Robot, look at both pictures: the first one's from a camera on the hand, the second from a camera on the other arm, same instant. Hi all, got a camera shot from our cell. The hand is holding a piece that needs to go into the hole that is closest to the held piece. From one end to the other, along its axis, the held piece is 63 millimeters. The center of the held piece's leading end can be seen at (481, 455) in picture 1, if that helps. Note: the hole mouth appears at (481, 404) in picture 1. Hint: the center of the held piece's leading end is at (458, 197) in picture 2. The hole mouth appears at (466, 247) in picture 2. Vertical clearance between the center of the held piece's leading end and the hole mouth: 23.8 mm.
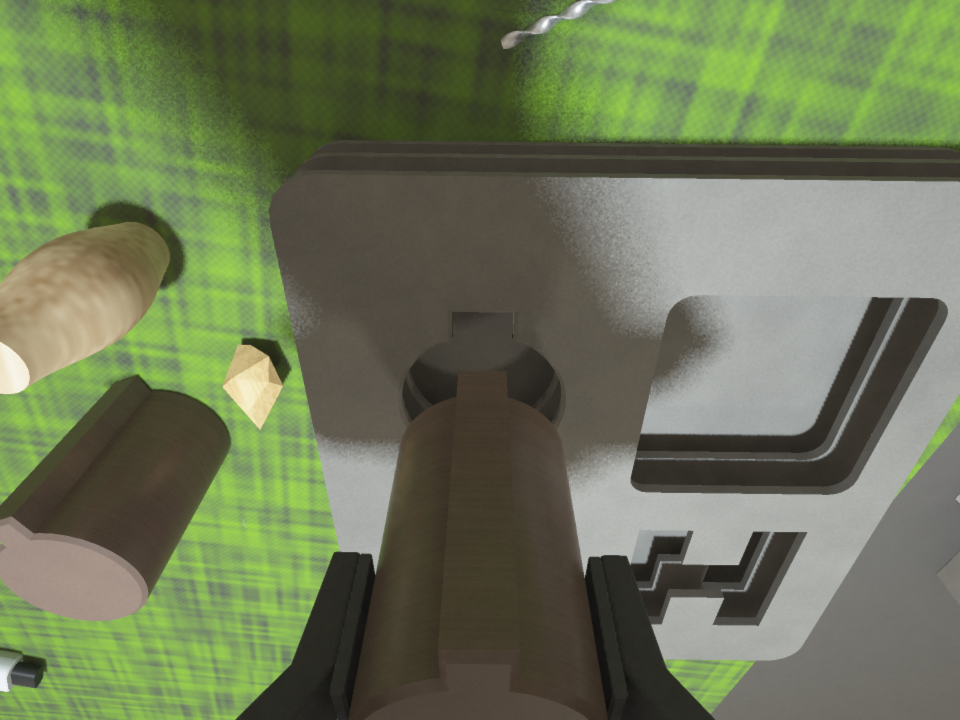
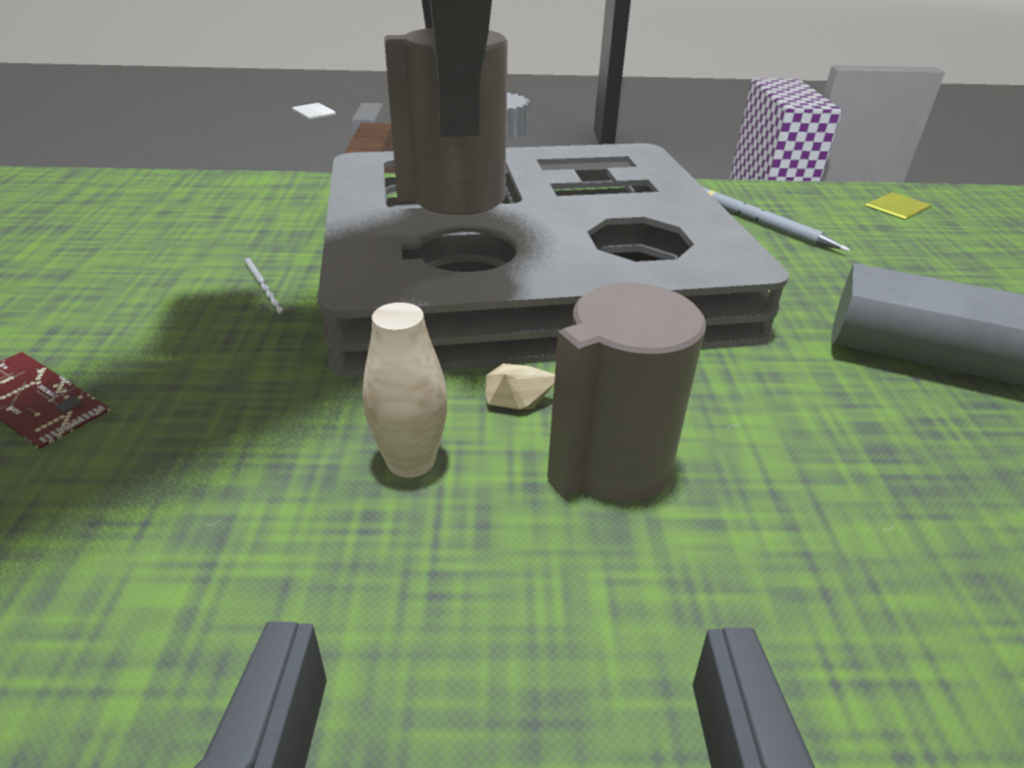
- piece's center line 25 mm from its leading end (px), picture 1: (480, 540)
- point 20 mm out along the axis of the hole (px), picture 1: (481, 453)
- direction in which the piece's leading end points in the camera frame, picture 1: [0.01, -0.56, 0.83]
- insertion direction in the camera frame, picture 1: [0.01, -0.56, 0.83]
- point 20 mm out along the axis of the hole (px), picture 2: (465, 205)
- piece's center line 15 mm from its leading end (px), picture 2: (458, 162)
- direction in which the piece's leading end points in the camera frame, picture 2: [-0.02, 0.79, 0.61]
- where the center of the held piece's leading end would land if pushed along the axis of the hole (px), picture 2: (460, 247)
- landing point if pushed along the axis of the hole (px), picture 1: (482, 395)
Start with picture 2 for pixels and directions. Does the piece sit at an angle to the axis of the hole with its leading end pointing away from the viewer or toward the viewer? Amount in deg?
0°
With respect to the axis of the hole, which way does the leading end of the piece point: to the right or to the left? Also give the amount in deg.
0°
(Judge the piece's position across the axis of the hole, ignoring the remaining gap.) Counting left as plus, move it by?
-2.9 mm
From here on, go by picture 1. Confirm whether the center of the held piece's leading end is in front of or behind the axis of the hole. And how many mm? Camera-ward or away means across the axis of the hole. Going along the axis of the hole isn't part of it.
2.9 mm in front
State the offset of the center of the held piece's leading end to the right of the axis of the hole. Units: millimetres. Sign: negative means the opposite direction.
+0.1
